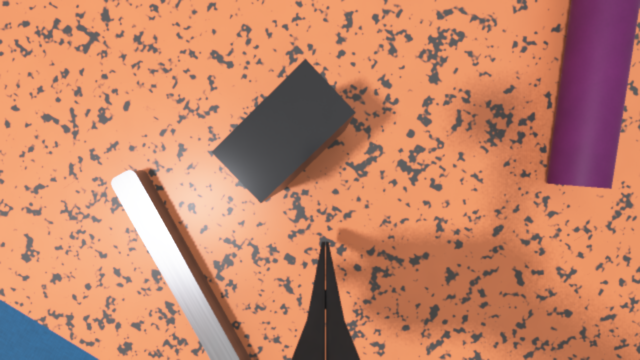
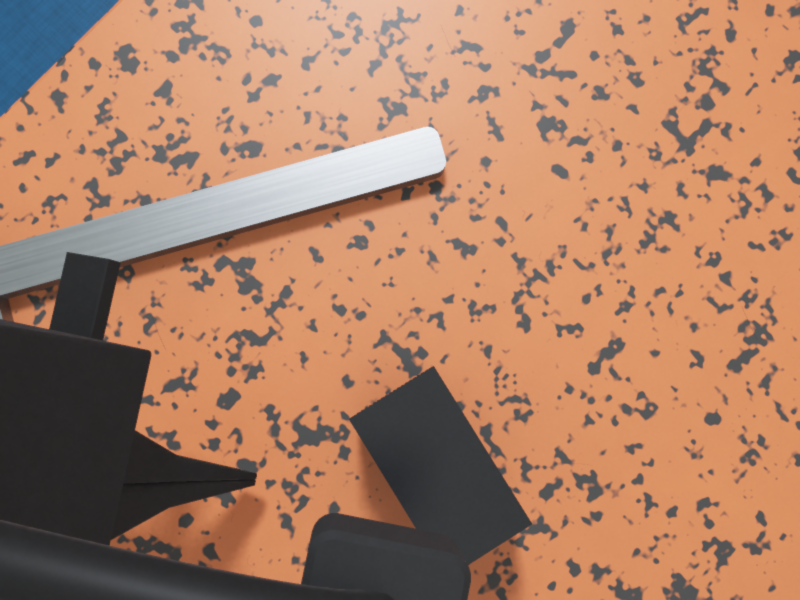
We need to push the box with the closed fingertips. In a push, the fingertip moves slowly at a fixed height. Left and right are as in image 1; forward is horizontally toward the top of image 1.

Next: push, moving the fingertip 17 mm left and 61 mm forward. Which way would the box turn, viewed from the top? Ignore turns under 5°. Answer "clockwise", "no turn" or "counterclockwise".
no turn

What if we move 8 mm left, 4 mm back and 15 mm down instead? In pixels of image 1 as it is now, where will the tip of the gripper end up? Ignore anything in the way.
(314, 244)

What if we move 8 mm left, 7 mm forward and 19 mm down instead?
(314, 228)

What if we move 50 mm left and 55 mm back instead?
(251, 326)

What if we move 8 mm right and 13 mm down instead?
(335, 240)

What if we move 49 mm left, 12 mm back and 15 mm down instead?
(257, 256)

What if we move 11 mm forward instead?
(325, 229)

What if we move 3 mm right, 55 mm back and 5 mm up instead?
(330, 332)
